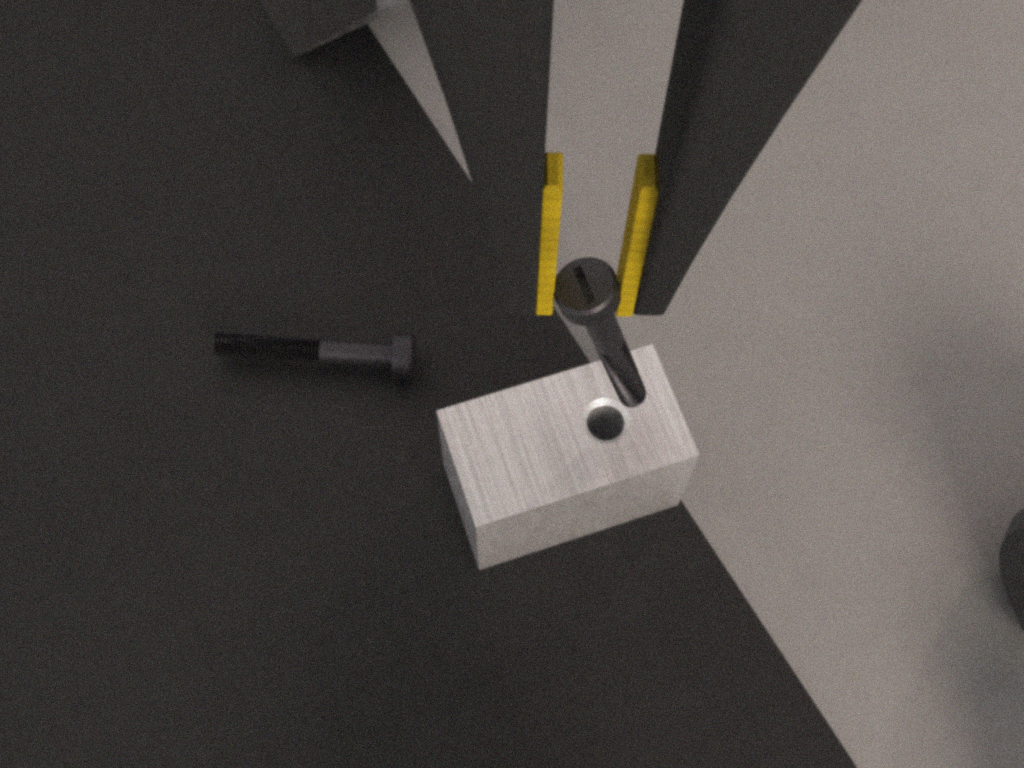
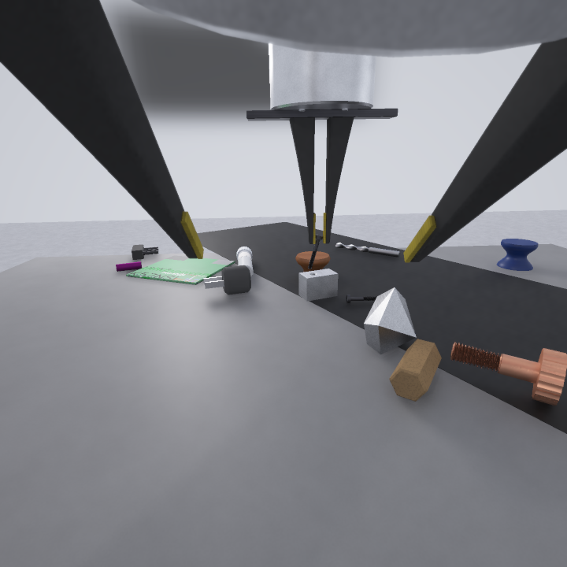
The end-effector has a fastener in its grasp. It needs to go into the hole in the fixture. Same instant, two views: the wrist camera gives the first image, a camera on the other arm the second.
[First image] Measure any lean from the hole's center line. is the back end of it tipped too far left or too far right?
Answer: left

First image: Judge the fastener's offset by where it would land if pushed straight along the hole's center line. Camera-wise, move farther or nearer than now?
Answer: Nearer

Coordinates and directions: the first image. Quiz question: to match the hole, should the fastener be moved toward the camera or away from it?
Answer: Toward it

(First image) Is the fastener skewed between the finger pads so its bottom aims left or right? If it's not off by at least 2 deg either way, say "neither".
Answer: right
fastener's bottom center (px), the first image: [632, 395]
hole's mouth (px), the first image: [605, 420]
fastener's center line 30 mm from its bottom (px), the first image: [589, 296]
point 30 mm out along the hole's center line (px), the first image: [625, 328]
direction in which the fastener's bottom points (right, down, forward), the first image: [0.26, 0.39, 0.89]
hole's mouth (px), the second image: [312, 274]
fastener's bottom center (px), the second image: [309, 268]
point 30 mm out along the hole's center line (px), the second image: [313, 243]
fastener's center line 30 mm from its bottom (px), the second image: [318, 238]
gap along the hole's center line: 0.6 cm
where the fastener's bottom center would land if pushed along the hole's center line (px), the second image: [309, 274]
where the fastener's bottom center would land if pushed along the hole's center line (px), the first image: [628, 412]

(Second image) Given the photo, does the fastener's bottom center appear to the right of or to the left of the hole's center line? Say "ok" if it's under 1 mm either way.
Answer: left

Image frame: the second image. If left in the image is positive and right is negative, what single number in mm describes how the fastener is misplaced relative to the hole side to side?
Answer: +3 mm

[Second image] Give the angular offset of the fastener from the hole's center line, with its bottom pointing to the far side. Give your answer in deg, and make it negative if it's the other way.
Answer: -1.5

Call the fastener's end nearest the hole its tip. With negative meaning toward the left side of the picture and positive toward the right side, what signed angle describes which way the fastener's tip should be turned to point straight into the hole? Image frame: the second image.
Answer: +15.3°
